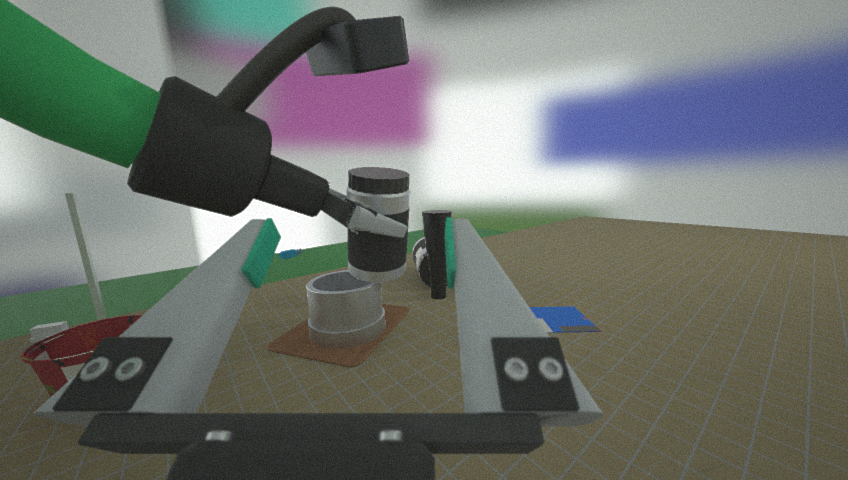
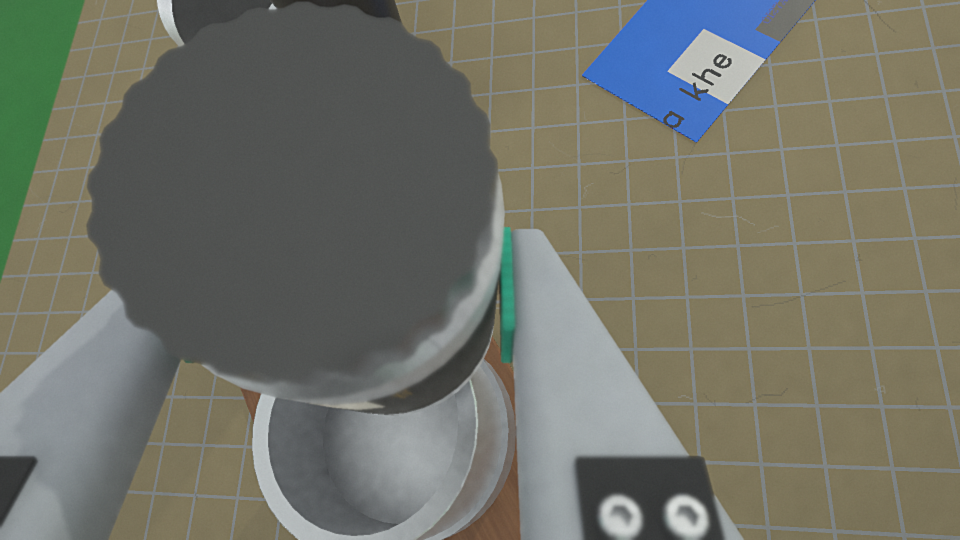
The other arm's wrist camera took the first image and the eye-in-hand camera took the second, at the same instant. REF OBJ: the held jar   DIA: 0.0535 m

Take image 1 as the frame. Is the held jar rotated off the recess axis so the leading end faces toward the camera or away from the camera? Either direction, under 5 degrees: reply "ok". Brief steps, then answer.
If it were straight, the held jar would be seen about 74° from end-on
It's seen about 61° from end-on
Its rear end leans 74 - 61 = 13° toward the camera, so its leading end points away from the camera
Final answer: away
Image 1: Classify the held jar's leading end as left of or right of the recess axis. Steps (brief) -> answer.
Leading end at (377, 269), recess at (344, 280)
Gap along the axis ≈ 6.8 mm
Pushed straight in, it lands at (377, 276)
Its miss has a component of 33.6 px right
Scale that way ≈ 1.09 px/mm
Offset = 33.6 / 1.09 = 30.8 mm
Final answer: right
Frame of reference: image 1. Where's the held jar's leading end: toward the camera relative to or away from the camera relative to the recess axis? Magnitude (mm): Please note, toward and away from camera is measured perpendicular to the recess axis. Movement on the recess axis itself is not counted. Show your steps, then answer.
Image 1: leading end at (377, 269), recess at (344, 280)
Image 2: leading end at (396, 315), recess at (360, 424)
Let g be the gap along the axis, d the offset away from image 1's camera, and s the offset to the right in image 1
s ≈ 30.7 mm
In image 1 it looks 6.8 mm out along the axis: 0.95 g + 0.31 d - 0.02 s = 6.8
In image 2 it looks -4.1 mm out along the axis: 0.41 g + 0.86 d - 0.3 s = -4.1
Solving: g = 6.9 mm, d = 2.6 mm
Final answer: 2.6 mm away
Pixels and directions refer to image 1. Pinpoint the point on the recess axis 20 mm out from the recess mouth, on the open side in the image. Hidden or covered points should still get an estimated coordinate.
(342, 259)
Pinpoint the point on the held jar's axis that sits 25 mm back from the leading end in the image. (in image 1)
(377, 245)
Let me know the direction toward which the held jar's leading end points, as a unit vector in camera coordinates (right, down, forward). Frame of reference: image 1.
[-0.08, 0.92, 0.39]
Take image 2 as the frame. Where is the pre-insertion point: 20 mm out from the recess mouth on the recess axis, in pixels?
(325, 419)
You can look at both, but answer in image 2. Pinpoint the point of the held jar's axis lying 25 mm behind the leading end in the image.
(381, 294)
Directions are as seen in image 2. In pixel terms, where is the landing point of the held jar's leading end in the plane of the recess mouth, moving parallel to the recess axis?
(405, 321)
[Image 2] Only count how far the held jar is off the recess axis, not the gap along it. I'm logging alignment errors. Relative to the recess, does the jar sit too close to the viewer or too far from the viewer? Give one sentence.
It sits too close to the viewer.
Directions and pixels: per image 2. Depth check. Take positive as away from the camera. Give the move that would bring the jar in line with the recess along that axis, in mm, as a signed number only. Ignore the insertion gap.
+0.8
